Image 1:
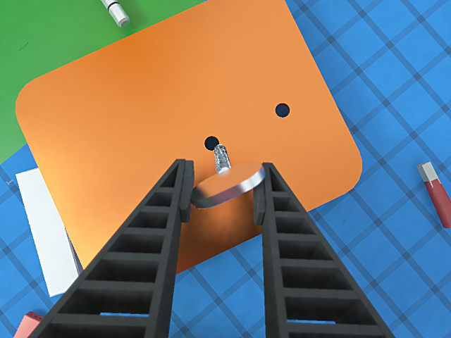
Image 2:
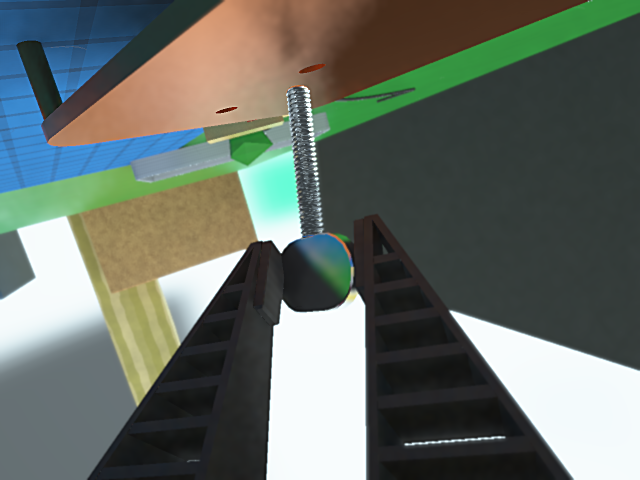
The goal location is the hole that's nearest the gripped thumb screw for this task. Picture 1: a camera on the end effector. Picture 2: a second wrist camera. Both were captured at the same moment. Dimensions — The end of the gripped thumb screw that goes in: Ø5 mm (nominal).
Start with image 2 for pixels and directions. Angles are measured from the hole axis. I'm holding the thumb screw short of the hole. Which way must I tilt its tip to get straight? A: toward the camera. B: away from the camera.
A
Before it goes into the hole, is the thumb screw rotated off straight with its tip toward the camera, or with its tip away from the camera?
It's rotated with its tip away from the camera.
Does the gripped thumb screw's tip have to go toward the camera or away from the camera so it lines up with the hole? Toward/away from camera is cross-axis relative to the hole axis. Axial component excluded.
Away
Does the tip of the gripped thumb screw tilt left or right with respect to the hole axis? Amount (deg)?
Right, 8 degrees
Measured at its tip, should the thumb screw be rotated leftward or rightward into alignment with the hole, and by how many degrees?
Leftward, 8°
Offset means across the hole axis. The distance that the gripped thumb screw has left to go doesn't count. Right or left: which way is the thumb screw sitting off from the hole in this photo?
left
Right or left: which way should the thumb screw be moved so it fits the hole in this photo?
right
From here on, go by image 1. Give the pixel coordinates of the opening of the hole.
(211, 143)
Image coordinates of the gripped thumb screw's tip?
(220, 150)
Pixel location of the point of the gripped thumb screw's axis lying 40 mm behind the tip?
(227, 184)
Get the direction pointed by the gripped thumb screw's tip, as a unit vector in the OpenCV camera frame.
[-0.06, -0.29, 0.95]
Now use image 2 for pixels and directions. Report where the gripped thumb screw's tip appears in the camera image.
(297, 90)
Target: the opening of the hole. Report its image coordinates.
(312, 68)
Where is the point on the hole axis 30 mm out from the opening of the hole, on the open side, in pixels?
(347, 202)
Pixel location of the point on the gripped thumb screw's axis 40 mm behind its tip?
(316, 277)
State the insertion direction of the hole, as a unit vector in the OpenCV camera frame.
[-0.26, -0.95, -0.17]
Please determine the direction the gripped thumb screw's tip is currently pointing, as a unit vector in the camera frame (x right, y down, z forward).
[-0.10, -0.98, 0.14]
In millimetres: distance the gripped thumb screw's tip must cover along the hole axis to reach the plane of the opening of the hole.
3.9 mm
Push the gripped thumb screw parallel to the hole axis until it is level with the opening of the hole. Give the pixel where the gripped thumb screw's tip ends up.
(292, 71)
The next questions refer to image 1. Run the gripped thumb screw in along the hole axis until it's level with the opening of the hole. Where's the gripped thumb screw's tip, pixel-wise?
(220, 151)
